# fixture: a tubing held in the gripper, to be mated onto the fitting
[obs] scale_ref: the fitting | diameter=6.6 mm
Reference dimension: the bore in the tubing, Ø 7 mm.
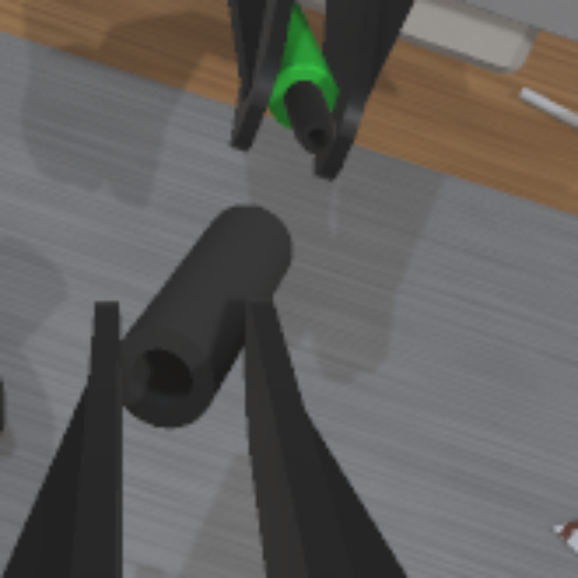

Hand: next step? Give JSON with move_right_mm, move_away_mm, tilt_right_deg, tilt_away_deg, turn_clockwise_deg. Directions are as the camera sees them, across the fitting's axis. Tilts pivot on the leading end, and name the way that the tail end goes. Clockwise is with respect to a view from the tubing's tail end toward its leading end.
{"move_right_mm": 13.5, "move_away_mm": -3.1, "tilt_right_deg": 18, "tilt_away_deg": 7, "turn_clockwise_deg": 0}
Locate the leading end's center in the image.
x=249, y=245
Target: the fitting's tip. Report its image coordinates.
x=318, y=138
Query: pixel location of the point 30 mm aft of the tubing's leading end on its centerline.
x=186, y=340
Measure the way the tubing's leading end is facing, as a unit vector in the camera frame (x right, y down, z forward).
[0.28, -0.25, 0.93]
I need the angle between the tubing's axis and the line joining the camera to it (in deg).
26 deg
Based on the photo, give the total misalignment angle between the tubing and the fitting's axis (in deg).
19 deg
